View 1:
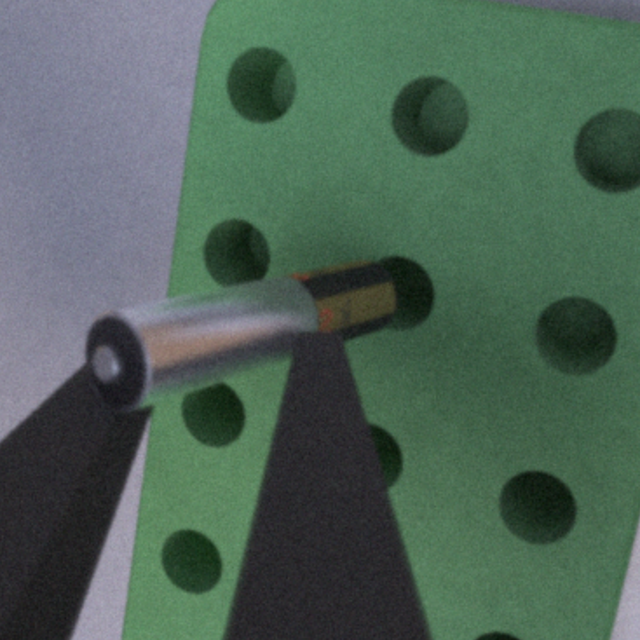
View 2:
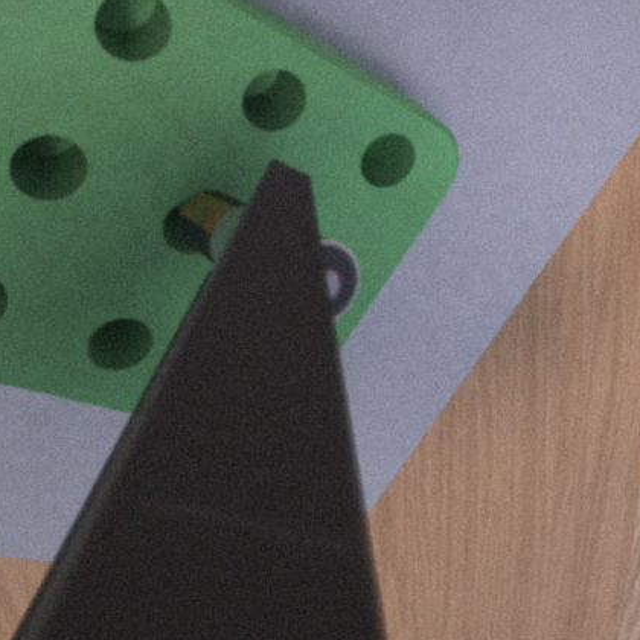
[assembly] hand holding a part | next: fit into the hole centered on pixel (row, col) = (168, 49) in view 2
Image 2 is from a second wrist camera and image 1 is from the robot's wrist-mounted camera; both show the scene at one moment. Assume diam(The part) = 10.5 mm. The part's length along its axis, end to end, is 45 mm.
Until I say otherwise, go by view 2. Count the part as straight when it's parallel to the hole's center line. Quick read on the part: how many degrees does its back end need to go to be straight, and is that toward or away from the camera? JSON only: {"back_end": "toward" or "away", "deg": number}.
{"back_end": "away", "deg": 16.5}

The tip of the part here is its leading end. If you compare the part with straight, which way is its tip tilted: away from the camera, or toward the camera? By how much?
Away from the camera, 16.5 degrees

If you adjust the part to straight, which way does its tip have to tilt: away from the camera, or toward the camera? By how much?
Toward the camera, 16.5 degrees

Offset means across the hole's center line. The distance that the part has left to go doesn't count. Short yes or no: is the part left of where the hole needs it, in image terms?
No

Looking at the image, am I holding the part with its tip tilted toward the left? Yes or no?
Yes

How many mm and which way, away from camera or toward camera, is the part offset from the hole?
14.5 mm away from the camera.
